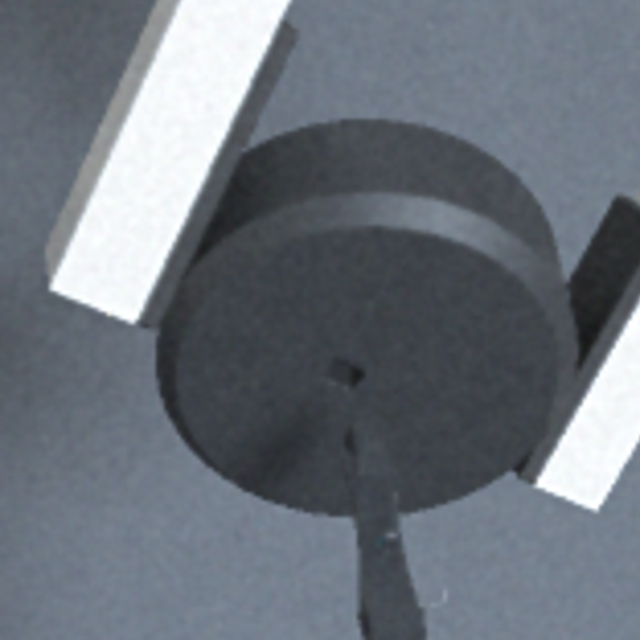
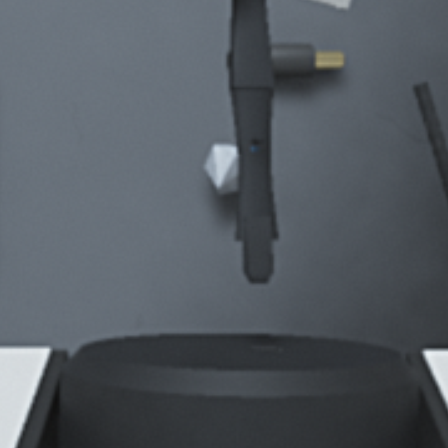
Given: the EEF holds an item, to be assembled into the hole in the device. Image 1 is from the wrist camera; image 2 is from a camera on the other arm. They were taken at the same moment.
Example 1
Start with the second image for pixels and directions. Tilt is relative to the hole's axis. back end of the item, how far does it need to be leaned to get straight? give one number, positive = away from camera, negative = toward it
+2°
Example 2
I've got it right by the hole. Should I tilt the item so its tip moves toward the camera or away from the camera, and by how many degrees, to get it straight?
Tip toward the camera, 2°
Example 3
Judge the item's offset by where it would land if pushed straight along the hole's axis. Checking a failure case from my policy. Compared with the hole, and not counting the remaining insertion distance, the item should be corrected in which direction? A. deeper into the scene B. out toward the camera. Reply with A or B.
A
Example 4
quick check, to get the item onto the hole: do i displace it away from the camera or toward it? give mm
away from the camera, 1 mm
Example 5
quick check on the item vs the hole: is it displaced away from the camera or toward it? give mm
toward the camera, 1 mm
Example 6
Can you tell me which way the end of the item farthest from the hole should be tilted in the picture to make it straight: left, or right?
Right
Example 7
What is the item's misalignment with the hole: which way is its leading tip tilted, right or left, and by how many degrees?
Right, 3 degrees
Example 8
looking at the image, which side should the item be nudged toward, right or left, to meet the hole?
right
